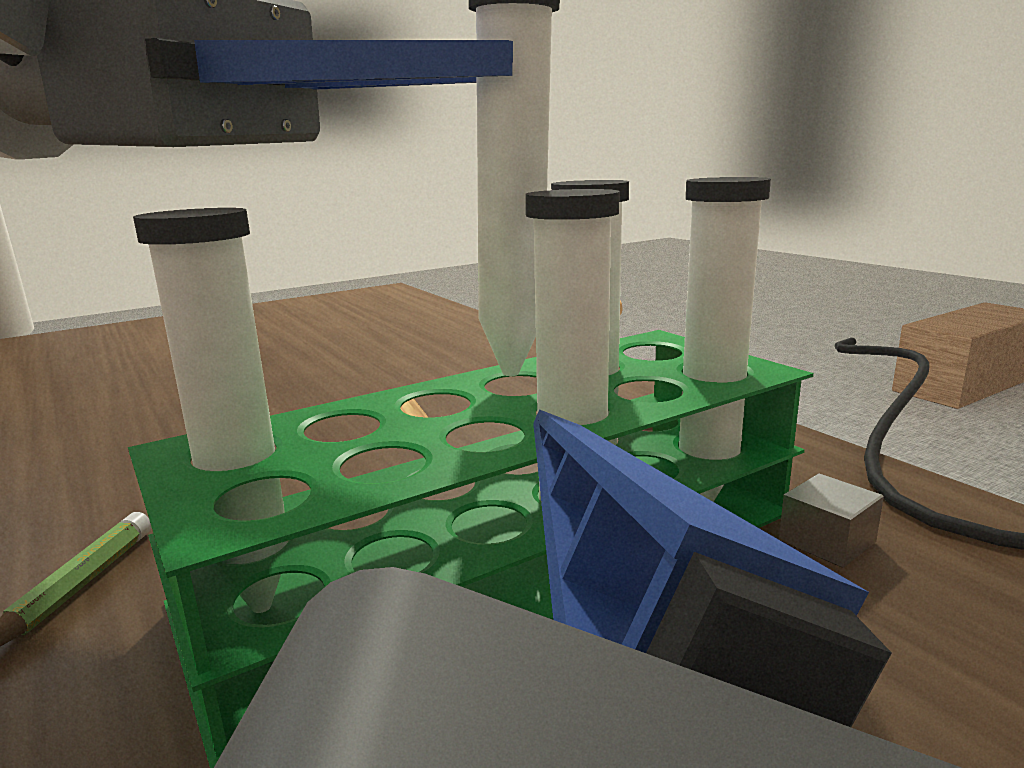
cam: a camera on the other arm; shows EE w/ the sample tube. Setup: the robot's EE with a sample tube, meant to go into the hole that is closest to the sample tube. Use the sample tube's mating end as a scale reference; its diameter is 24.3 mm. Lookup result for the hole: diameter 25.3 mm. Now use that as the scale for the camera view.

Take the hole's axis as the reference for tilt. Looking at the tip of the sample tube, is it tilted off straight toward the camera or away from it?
Away

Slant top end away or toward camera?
away

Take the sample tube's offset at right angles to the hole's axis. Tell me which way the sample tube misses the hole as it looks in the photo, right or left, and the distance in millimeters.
Left, 2.3 millimeters

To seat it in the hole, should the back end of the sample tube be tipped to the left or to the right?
left

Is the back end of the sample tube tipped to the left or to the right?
right
